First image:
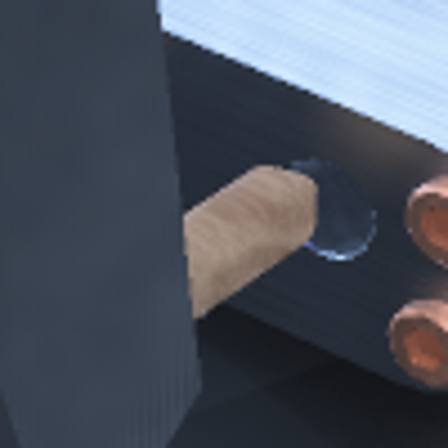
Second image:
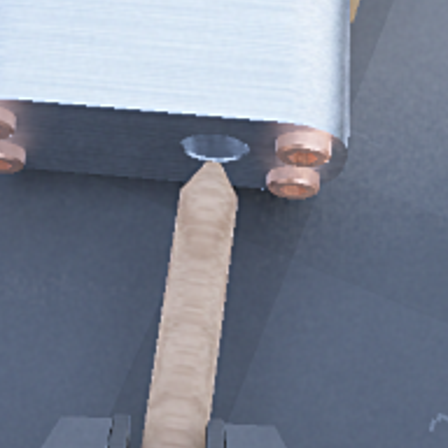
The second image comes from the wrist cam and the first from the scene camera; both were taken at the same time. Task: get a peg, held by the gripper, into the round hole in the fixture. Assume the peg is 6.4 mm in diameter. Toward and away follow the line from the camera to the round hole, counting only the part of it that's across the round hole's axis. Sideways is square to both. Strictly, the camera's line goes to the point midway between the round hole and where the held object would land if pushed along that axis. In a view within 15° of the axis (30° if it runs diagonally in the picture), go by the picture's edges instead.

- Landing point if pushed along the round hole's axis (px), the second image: [215, 136]
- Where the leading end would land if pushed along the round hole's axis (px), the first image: [331, 167]
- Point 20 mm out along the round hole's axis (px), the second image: [201, 317]
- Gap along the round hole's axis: 3.5 mm
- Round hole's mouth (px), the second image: [214, 147]
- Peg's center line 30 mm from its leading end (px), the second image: [174, 439]
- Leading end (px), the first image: [307, 187]

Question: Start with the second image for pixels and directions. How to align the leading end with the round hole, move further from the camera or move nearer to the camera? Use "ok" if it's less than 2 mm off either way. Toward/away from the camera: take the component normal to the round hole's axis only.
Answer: Further

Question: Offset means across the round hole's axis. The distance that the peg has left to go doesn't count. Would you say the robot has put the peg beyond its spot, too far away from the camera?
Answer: No
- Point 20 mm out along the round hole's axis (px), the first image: [181, 324]
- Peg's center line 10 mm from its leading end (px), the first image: [228, 240]
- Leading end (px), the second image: [213, 164]
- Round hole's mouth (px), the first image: [326, 208]
